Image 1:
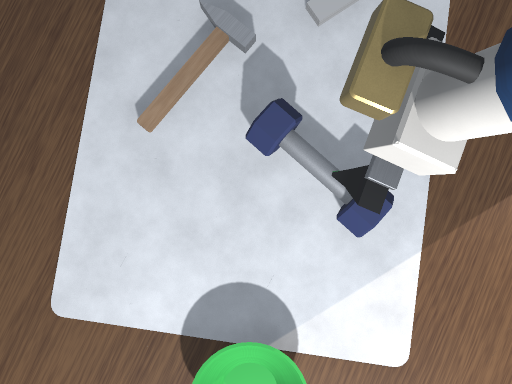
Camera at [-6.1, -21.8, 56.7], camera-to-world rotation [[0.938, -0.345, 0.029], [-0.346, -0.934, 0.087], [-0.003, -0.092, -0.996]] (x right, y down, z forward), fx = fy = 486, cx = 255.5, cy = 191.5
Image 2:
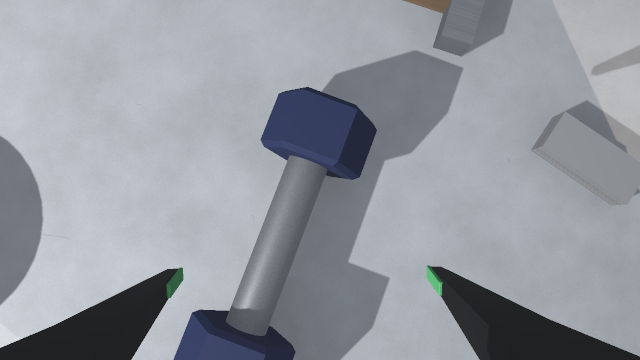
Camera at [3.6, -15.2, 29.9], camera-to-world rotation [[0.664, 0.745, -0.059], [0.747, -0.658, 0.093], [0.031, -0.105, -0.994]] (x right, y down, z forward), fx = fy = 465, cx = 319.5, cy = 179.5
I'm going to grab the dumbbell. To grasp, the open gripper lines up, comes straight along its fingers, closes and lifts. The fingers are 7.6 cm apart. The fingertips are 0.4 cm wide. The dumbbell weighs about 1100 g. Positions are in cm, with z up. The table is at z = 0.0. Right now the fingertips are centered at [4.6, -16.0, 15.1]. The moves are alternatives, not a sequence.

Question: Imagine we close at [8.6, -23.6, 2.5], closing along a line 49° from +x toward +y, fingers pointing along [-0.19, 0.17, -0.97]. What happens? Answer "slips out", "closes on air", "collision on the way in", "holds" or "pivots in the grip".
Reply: slips out

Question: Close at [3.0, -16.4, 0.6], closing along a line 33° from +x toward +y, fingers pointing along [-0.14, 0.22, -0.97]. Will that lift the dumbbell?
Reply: Yes
